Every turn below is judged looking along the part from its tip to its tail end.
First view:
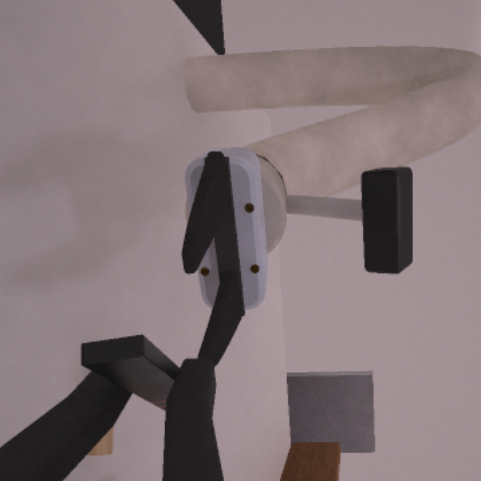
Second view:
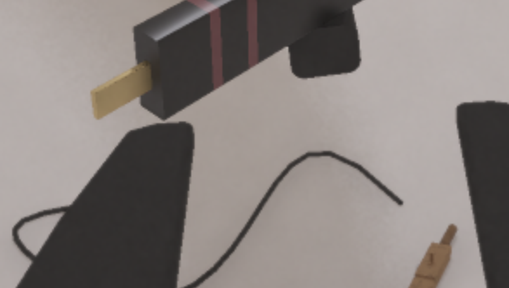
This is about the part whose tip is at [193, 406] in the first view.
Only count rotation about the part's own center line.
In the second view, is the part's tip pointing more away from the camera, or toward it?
Toward
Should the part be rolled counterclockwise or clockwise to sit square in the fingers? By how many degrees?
Counterclockwise, 9 degrees
